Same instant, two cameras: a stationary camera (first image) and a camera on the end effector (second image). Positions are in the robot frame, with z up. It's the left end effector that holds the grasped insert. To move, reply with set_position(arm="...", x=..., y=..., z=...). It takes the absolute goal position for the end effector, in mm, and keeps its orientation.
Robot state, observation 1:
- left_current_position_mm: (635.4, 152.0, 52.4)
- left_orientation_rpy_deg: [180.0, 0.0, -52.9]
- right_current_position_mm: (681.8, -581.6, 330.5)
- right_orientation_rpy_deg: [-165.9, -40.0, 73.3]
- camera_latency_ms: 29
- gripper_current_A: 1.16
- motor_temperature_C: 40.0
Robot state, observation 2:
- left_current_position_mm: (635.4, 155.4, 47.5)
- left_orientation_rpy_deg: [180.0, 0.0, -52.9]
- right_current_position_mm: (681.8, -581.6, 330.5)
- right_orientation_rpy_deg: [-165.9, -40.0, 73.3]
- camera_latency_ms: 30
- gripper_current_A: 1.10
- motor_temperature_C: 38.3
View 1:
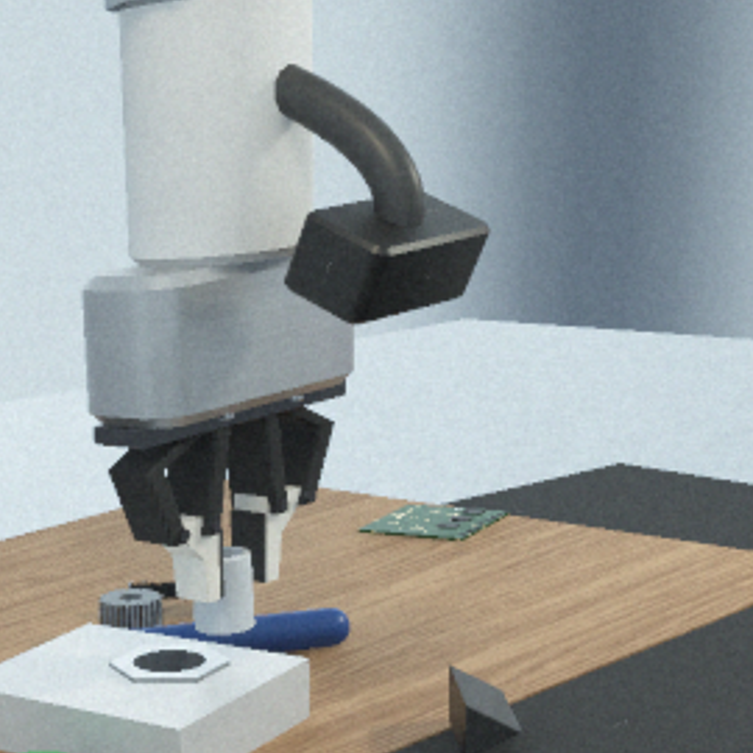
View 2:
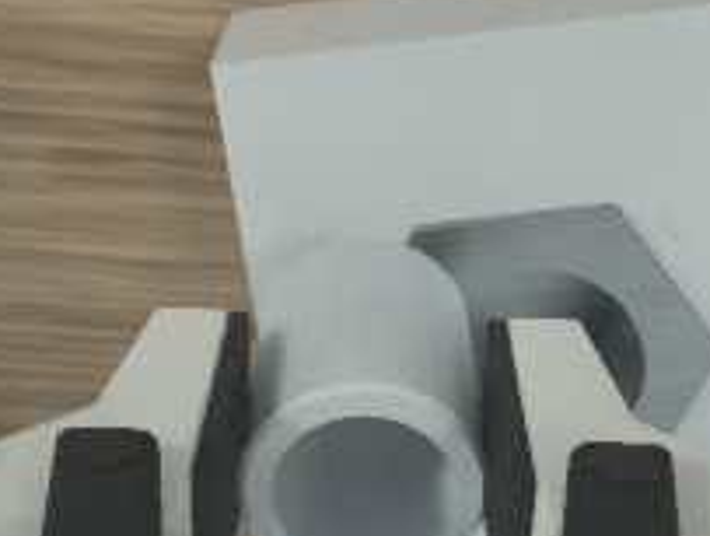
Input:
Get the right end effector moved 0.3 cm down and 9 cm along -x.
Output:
set_position(arm="right", x=591.8, y=-581.6, z=327.5)
